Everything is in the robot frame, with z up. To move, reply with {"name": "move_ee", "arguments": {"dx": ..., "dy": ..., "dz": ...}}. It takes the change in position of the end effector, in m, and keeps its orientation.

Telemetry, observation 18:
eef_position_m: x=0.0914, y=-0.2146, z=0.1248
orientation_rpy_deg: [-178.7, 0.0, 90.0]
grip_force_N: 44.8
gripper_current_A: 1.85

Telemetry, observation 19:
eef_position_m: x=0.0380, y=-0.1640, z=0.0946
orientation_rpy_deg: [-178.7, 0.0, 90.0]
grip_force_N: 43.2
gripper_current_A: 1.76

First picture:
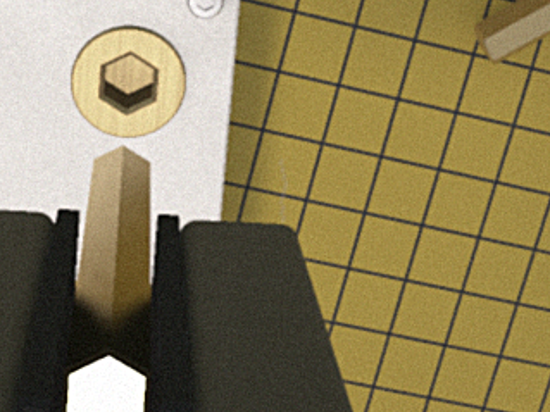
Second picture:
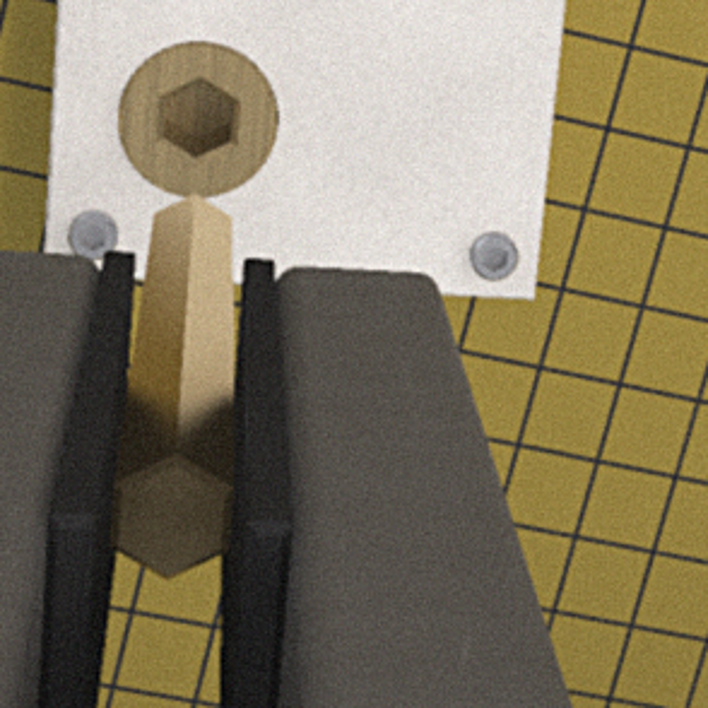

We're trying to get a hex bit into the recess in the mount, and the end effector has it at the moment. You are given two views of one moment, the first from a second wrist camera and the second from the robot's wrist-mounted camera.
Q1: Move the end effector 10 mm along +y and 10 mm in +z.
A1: {"name": "move_ee", "arguments": {"dx": 0.0000, "dy": 0.0100, "dz": 0.0100}}
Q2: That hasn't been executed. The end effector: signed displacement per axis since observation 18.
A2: x=-0.0534, y=0.0506, z=-0.0302
